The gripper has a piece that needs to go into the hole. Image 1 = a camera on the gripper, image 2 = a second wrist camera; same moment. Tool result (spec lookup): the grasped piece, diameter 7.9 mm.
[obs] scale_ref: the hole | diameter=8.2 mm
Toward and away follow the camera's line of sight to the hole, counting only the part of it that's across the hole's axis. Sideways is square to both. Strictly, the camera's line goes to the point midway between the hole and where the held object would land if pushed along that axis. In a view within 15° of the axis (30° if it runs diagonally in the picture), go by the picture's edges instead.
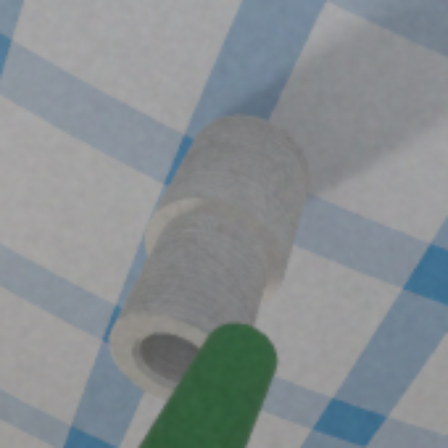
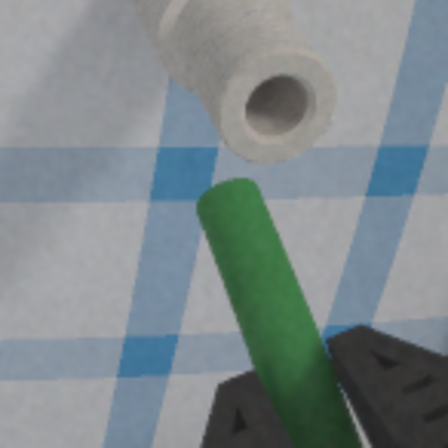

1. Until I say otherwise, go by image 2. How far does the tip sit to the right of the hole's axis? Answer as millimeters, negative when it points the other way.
-10.7
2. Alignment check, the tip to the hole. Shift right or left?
right
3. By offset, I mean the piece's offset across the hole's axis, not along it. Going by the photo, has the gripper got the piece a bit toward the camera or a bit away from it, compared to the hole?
A bit away from the camera, 4.4 mm.
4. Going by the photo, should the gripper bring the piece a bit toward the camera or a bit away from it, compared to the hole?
A bit toward the camera, 4.4 mm.
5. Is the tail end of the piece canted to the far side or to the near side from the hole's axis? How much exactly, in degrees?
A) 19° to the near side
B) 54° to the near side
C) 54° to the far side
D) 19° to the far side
D
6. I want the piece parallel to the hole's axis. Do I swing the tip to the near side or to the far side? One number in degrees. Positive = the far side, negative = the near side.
+19
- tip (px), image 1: (240, 356)
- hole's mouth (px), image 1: (172, 362)
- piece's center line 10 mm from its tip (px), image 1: (220, 396)
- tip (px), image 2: (227, 199)
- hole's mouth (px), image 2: (279, 109)
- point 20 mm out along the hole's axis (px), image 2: (342, 203)
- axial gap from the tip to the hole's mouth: 3.9 mm
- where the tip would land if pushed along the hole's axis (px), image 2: (218, 181)
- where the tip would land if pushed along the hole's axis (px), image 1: (247, 332)
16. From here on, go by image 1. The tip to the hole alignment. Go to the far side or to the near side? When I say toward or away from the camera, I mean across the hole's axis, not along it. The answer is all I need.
far side
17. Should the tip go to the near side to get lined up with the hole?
no
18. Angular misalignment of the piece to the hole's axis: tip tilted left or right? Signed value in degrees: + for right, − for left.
+5
